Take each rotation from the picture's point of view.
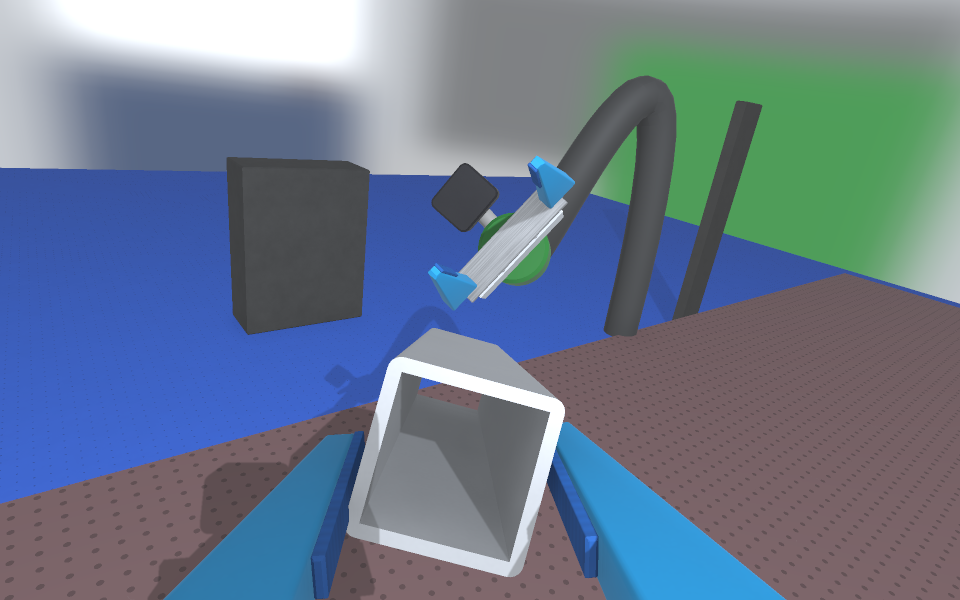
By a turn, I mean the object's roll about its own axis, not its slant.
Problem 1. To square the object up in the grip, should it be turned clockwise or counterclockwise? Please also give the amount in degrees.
18° counterclockwise

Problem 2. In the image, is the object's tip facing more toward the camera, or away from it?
away

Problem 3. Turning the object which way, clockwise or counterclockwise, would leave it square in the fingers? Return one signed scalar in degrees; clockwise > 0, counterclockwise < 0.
-18
